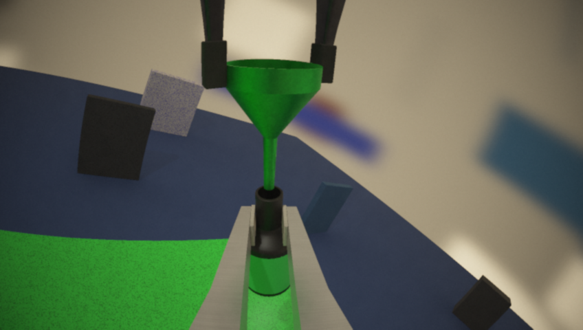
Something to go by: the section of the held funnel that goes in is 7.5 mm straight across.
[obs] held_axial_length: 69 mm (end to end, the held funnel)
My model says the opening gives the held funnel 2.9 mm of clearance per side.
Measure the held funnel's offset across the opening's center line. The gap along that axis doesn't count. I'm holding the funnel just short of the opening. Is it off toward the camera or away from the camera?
It's off away from the camera.
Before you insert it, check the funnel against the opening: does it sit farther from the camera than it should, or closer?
Farther
